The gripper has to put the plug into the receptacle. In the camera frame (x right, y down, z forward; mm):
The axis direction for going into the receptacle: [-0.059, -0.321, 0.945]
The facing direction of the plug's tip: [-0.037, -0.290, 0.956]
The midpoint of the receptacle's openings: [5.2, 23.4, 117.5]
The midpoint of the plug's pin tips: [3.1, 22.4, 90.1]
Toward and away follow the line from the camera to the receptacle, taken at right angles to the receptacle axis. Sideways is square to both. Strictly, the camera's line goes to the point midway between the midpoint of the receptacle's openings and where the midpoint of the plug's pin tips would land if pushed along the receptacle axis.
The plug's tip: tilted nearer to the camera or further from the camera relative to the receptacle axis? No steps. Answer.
further

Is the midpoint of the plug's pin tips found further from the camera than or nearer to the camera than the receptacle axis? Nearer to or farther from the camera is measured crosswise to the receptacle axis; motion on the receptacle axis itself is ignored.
nearer

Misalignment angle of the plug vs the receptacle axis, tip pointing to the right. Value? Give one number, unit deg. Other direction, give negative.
1

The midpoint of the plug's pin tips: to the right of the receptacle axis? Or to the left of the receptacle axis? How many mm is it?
1.9 mm left
